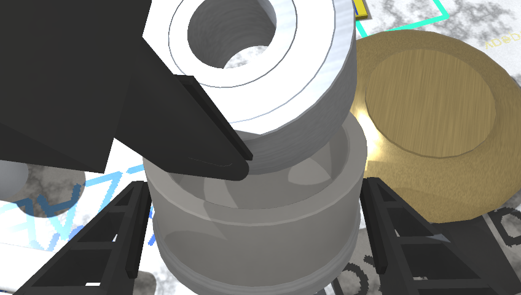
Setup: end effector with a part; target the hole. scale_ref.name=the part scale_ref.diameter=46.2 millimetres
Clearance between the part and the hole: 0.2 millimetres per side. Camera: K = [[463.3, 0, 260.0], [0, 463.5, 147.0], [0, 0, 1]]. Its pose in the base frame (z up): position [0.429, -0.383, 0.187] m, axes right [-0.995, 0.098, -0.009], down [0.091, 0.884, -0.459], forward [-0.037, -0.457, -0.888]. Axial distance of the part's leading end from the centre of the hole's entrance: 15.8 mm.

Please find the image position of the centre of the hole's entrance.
(254, 137)
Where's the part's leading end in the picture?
(256, 79)
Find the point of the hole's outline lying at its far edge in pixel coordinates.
(253, 86)
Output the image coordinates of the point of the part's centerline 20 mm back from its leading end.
(233, 32)
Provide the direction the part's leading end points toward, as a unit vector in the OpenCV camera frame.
[0.21, 0.31, 0.93]
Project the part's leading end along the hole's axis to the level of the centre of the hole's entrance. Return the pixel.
(257, 131)
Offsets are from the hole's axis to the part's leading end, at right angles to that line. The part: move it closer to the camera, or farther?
Closer
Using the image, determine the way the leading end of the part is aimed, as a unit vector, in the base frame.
[-0.21, -0.13, -0.97]
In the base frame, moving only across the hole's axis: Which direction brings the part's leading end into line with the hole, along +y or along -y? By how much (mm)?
+y, 2 mm
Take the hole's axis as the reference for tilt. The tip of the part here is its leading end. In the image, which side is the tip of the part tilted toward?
Right
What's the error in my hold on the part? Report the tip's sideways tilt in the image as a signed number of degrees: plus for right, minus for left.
12°
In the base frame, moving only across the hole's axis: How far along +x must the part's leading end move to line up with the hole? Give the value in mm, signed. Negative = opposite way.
1
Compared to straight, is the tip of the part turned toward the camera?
No
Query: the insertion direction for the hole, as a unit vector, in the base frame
[0.03, 0.37, -0.93]
